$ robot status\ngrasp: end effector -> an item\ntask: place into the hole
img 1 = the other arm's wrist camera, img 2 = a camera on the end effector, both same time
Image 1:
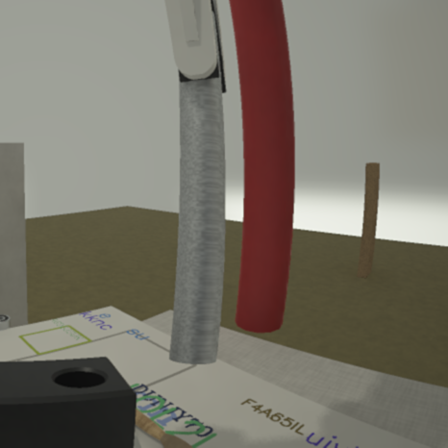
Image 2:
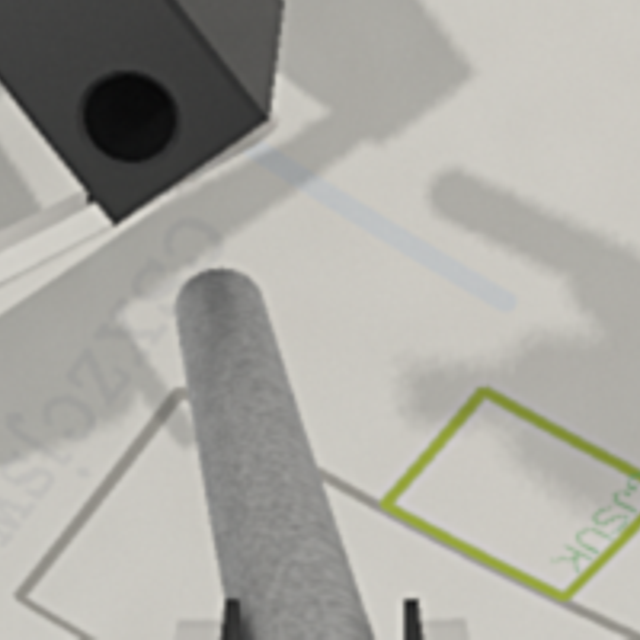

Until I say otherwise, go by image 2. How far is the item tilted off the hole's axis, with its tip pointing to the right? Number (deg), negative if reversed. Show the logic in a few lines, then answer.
Tip at (219, 308)
50 mm back along its center line: (278, 548)
If it were straight, that would be at (179, 542)
The difference has a component of 97.4 px to the right
At about 12.04 px/mm, that's 97.4 / 12.04 = 8.1 mm
Its rear end leans asin(8.1 / 50) = 9° that way, so its tip points to the left
=> -9
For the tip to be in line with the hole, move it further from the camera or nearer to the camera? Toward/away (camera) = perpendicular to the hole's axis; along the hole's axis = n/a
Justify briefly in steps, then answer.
Image 2: tip at (219, 308), hole at (128, 120)
Image 1: tip at (192, 359), hole at (79, 377)
Let g be the gap along the axis, d the offset away from image 2's camera, and s the offset to the right in image 2
s ≈ 16.2 mm
In image 2 it looks 15.6 mm out along the axis: 0.31 g + 0.94 d - 0.15 s = 15.6
In image 1 it looks 2.7 mm out along the axis: 0.93 g - 0.26 d + 0.28 s = 2.7
Solving: g = 3.1 mm, d = 18.2 mm
=> Nearer
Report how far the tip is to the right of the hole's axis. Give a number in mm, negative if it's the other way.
+16.2
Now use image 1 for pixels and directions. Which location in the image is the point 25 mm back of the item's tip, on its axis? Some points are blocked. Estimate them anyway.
(201, 245)
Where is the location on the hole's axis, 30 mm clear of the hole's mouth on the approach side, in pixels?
(79, 239)
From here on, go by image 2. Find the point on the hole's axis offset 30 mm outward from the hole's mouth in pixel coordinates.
(86, 208)
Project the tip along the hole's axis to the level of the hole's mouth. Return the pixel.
(221, 297)
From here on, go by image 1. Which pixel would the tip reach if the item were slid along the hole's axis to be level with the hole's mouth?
(191, 372)
